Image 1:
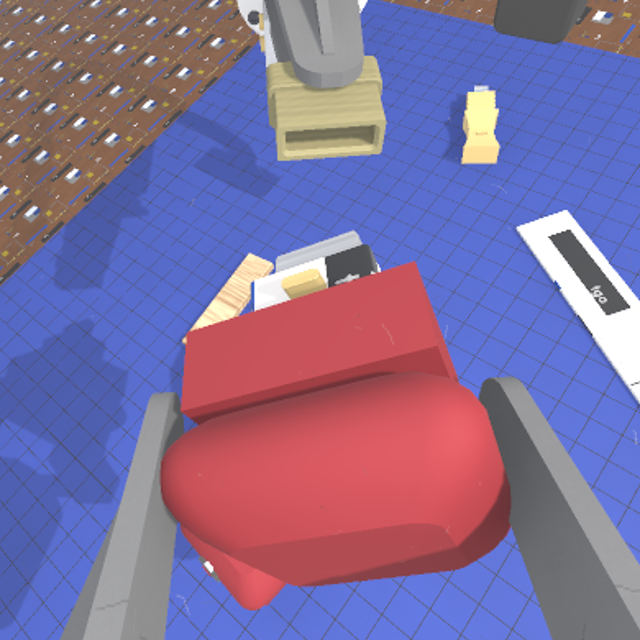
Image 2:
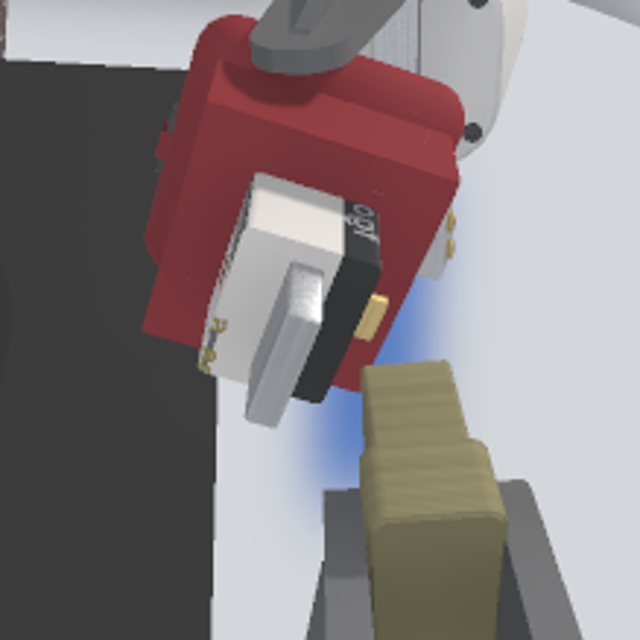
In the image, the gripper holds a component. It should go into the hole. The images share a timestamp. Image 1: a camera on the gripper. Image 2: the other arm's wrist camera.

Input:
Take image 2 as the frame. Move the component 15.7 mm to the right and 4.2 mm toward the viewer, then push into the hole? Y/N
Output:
No. Tilt the component's back end 4° to the left, pivoting on its tip. Twist it 22° clockwise, as seen from its back end. Then make that move, and push it straight in.

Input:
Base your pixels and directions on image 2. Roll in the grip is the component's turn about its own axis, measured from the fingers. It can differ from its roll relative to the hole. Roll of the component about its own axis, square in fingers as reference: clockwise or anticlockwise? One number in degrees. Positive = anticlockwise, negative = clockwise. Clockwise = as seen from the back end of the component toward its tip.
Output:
22
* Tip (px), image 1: [318, 250]
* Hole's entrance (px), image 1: [330, 141]
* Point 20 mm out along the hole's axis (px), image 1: [339, 197]
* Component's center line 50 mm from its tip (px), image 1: [339, 430]
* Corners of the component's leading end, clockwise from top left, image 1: [276, 257], [354, 230], [360, 243], [284, 269]
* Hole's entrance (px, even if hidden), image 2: [405, 448]
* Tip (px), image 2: [281, 374]
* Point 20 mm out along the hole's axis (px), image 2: [388, 351]
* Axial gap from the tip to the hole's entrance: 22.6 mm
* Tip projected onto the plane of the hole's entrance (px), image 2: [284, 483]
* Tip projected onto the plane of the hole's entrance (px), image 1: [310, 188]

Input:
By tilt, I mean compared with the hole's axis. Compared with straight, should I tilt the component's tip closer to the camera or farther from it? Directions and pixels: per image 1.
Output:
Closer to the camera.

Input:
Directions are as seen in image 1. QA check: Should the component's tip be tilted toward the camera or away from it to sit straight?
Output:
The tip should be tilted 4° toward the camera.
